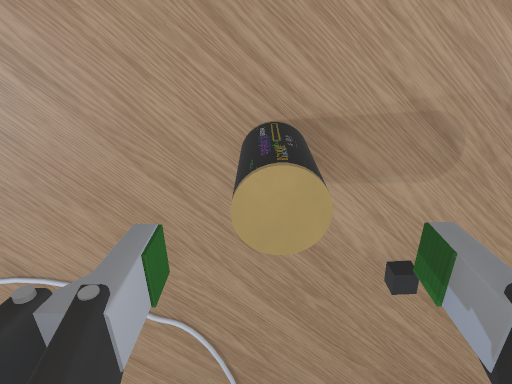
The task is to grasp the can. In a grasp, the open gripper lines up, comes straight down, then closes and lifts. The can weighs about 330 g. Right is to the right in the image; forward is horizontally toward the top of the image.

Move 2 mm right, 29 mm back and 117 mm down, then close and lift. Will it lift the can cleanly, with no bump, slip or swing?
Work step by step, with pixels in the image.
Open fingertips: (217, 186) and (337, 185)
Their height above the table: 95 mm
Way in: clear.
The fingers overlap it by 27 mm from their tips.
Width at the pads: 65 mm
Once gripped, the pads press on it head-on.
Weight: about 330 g
Center of mass: (276, 177), 7 mm horizontally from the middle of where it's gripped
The pads can hold that.
Answer: Yes.
